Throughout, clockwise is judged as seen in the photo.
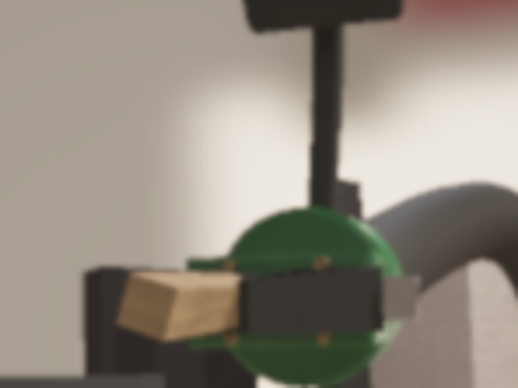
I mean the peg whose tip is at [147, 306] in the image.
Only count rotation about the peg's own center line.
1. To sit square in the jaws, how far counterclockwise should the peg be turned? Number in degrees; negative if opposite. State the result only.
19
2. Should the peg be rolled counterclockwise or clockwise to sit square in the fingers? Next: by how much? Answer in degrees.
Counterclockwise, 19 degrees
